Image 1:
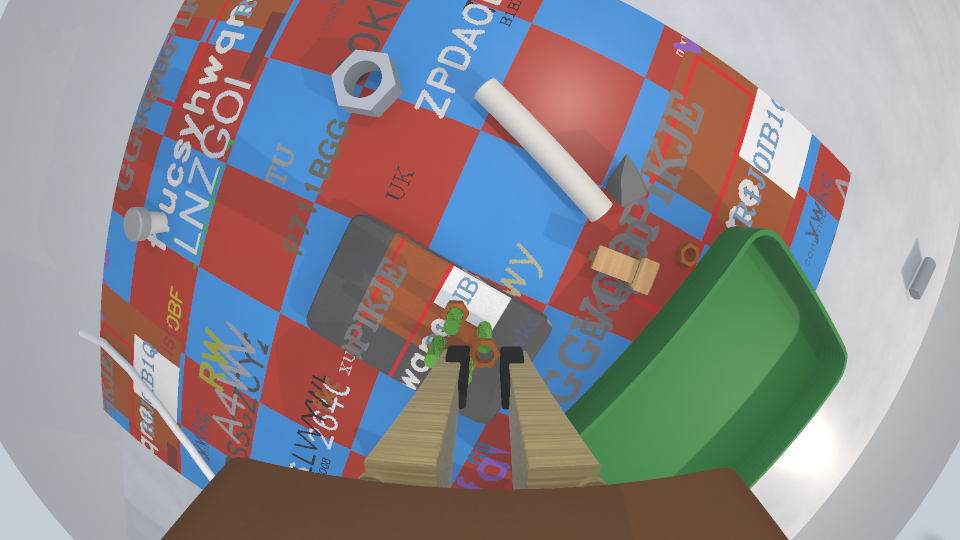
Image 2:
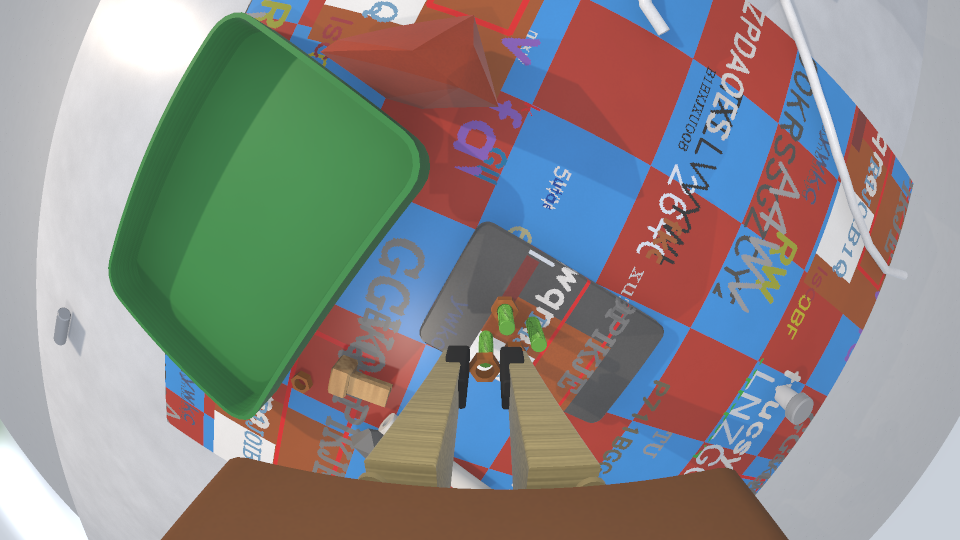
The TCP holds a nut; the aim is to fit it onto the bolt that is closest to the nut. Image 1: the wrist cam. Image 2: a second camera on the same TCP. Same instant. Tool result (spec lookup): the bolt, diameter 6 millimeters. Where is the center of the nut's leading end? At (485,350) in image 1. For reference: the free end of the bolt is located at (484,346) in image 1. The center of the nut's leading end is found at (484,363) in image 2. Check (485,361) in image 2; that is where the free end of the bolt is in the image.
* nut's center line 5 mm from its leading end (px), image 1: (484,354)
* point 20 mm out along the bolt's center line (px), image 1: (483,367)
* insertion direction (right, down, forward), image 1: [0.02, -0.16, 0.99]
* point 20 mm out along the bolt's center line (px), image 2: (485,389)
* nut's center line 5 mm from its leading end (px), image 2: (485,370)
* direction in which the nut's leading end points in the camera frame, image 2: [-0.04, -0.33, 0.94]
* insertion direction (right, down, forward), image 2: [0.02, -0.24, 0.97]
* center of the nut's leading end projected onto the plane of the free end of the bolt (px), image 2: (484,359)
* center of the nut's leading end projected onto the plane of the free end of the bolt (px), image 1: (485,347)
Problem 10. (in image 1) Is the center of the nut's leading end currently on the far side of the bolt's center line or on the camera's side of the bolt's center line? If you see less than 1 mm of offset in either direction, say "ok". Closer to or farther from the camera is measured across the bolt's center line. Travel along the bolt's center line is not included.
ok
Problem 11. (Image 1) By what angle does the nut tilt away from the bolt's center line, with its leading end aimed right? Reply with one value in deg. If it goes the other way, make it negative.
+4
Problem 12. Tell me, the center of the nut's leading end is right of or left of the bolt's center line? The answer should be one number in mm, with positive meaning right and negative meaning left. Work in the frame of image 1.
+0.5
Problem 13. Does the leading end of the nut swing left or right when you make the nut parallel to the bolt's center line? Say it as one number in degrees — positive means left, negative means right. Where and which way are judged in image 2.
-4
